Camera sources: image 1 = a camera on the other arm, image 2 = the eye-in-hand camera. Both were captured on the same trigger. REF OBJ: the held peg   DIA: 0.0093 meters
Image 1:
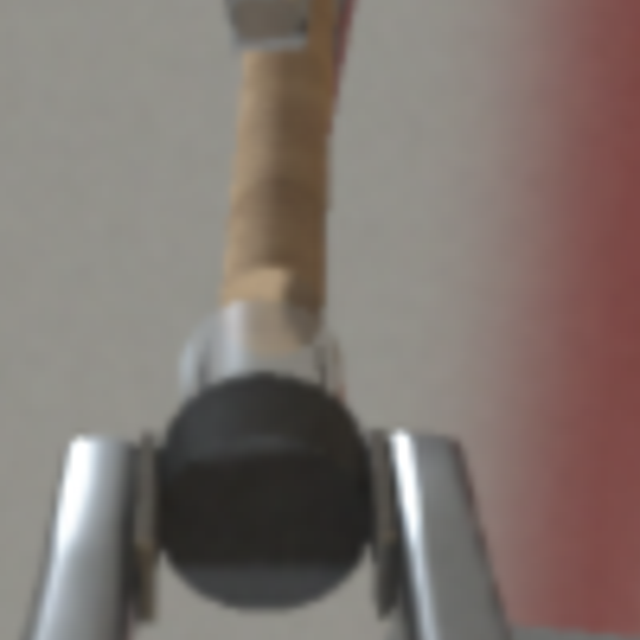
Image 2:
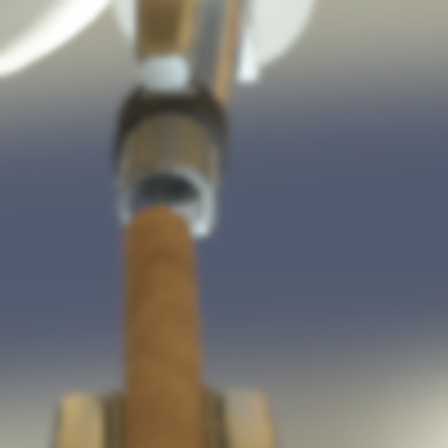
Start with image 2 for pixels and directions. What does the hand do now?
Tilt the held peg's back end 3° left and 3° away from the camera, pivoting on its tip. Shift the held peg 1 mm right and 1 mm away from the camera. Then push it straight in.
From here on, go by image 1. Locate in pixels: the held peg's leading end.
(272, 313)
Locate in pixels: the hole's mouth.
(262, 366)
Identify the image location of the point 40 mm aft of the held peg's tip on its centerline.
(286, 95)
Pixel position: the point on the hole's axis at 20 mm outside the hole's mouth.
(260, 253)
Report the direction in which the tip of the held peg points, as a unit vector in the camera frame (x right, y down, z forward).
[-0.01, 0.58, -0.81]
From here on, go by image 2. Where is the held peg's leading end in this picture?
(158, 237)
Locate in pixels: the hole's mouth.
(166, 206)
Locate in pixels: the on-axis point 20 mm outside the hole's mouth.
(160, 283)
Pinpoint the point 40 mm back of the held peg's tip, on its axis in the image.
(163, 401)
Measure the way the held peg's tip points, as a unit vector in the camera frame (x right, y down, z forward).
[-0.01, -0.51, 0.86]
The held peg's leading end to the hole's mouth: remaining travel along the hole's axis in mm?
10 mm
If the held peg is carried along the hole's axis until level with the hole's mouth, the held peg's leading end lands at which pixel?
(161, 200)
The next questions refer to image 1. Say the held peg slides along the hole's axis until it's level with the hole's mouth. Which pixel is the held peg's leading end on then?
(273, 371)
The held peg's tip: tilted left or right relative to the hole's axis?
left
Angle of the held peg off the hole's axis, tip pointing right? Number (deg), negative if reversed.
-3
